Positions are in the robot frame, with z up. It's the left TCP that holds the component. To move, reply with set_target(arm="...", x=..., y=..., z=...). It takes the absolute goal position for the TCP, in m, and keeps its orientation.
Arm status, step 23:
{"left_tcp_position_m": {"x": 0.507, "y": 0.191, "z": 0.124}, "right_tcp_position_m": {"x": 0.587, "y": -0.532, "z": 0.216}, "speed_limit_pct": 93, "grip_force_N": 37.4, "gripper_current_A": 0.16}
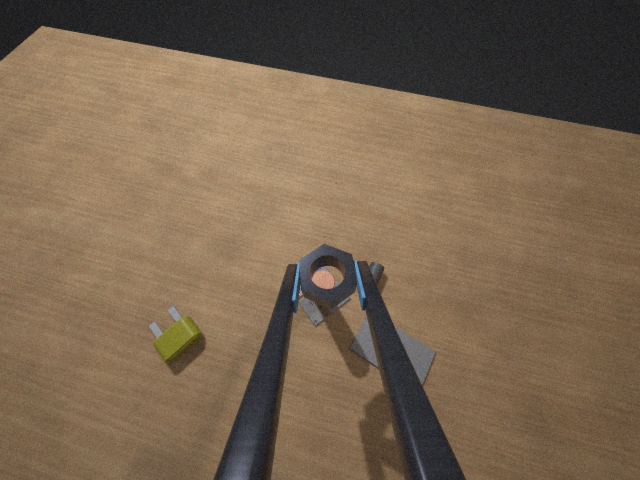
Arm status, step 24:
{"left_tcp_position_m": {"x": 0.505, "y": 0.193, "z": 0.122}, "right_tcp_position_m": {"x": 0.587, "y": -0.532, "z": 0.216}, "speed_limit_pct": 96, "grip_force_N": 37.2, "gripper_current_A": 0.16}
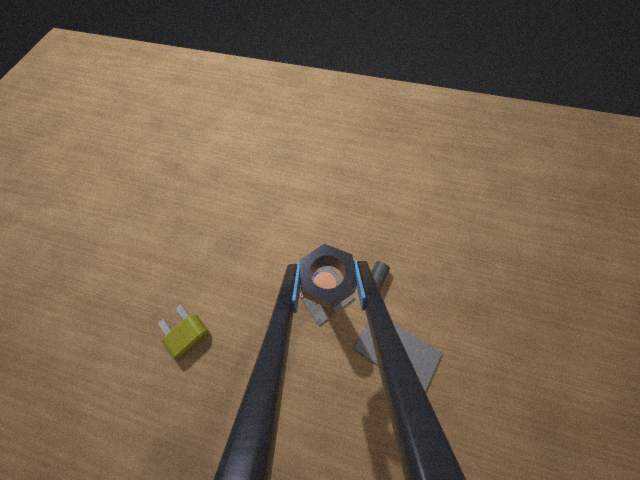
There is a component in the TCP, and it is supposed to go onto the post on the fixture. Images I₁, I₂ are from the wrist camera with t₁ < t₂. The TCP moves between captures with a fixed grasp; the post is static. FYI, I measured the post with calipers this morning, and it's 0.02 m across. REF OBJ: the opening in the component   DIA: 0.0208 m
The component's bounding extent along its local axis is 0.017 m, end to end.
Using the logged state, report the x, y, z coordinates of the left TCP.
{"x": 0.505, "y": 0.193, "z": 0.122}
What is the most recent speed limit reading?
96%
